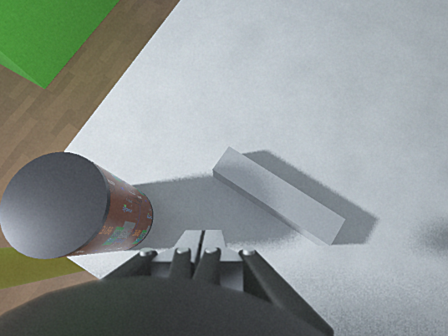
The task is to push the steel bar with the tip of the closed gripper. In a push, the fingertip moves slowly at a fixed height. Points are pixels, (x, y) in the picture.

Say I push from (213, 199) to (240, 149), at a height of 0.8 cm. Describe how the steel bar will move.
It slides, and turns clockwise by about 35° (seen from above).
